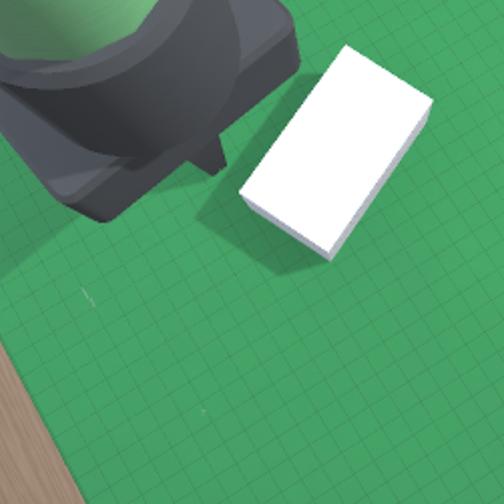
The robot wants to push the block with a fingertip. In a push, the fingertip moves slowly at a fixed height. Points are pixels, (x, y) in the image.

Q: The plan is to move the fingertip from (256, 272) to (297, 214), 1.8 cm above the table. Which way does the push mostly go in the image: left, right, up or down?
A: up

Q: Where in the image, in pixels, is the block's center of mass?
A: (338, 155)

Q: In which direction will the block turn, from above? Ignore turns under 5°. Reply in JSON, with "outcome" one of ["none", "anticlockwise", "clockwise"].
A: {"outcome": "none"}
